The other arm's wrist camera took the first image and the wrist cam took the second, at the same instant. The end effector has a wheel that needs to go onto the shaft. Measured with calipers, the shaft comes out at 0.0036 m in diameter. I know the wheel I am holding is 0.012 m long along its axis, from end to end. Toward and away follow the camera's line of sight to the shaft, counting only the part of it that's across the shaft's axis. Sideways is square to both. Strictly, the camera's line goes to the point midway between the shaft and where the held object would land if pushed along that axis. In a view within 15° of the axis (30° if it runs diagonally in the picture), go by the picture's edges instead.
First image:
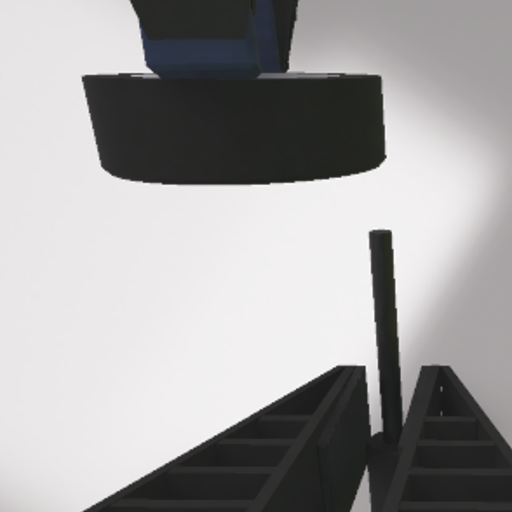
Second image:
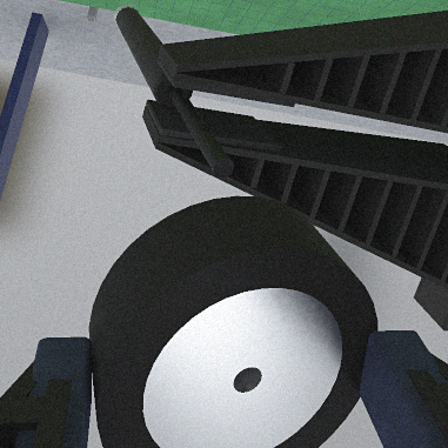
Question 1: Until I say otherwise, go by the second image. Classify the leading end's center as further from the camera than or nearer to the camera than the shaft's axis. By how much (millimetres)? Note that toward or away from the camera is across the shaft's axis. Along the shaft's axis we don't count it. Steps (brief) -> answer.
The second image: leading end at (216, 306), shaft at (223, 168)
The first image: leading end at (251, 165), shaft at (380, 231)
Let g be the gap along the axis, d the offset away from the second image's camera, and s the offset to the right in the second image
s ≈ -11.0 mm
In the second image it looks 16.4 mm out along the axis: 0.59 g + 0.8 d + 0.09 s = 16.4
In the first image it looks 10.0 mm out along the axis: 0.98 g - 0.09 d - 0.16 s = 10.0
Solving: g = 9.7 mm, d = 14.6 mm
Answer: further, 14.6 mm
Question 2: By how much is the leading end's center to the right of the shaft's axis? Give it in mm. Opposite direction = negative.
-11.0
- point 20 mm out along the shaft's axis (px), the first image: (370, 88)
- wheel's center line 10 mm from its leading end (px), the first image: (241, 91)
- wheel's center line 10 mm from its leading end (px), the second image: (241, 365)
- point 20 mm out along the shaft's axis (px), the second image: (276, 249)
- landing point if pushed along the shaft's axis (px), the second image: (198, 262)
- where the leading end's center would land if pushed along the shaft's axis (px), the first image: (260, 231)
